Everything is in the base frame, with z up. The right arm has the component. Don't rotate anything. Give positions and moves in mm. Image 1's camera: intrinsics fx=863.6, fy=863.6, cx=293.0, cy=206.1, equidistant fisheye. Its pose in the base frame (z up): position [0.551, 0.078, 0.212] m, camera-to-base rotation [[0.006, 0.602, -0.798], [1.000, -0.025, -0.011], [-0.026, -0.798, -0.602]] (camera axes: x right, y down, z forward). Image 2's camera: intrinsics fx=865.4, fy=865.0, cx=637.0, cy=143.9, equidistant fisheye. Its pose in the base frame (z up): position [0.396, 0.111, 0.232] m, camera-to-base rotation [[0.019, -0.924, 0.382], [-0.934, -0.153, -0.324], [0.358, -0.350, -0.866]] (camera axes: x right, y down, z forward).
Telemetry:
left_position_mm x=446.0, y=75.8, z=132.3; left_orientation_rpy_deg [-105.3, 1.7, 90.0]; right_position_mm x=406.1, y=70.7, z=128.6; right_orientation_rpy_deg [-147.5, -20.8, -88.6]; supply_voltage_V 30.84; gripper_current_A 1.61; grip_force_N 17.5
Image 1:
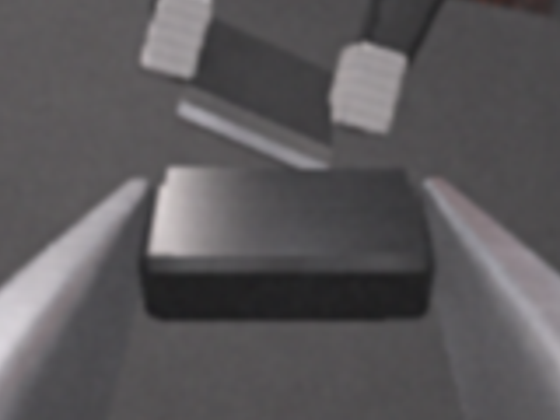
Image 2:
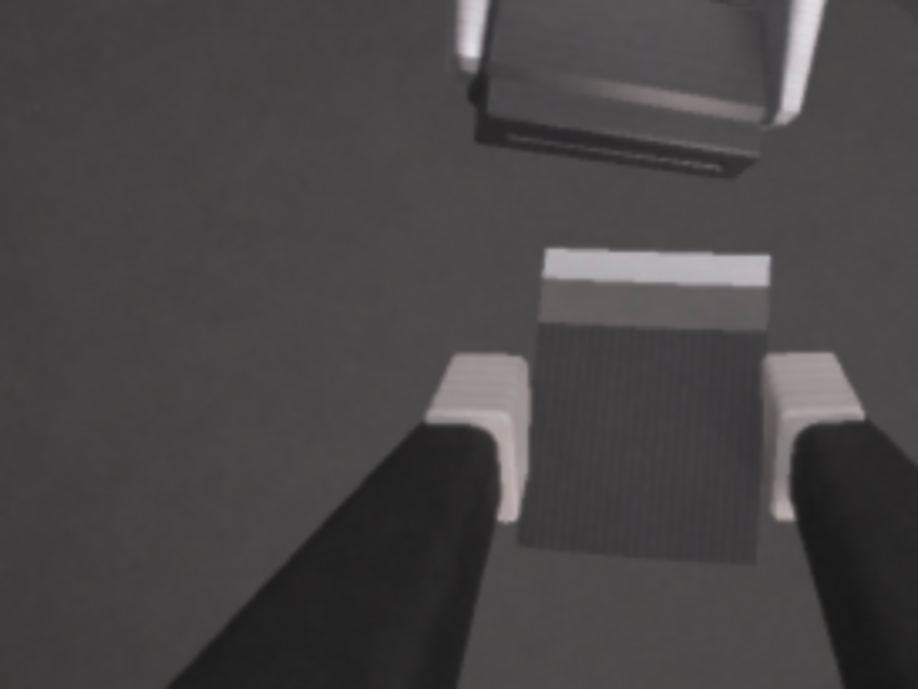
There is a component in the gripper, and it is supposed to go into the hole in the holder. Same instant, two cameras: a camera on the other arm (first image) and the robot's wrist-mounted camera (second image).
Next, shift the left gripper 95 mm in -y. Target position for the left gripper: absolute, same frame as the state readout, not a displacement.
x=446.0, y=-19.2, z=132.3
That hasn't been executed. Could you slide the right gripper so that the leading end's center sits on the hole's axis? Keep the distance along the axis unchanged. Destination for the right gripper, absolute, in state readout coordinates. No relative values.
x=406.1, y=76.4, z=129.6
